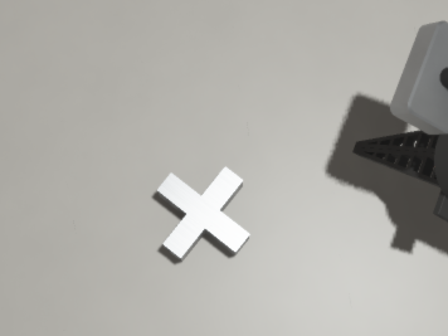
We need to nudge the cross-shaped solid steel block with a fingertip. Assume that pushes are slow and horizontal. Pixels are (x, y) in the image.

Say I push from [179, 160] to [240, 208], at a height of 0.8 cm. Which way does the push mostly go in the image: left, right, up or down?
right

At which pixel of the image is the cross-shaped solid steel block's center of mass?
[203, 214]

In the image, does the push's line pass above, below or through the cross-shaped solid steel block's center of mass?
Above it

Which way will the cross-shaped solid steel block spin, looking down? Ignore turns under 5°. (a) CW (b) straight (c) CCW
a
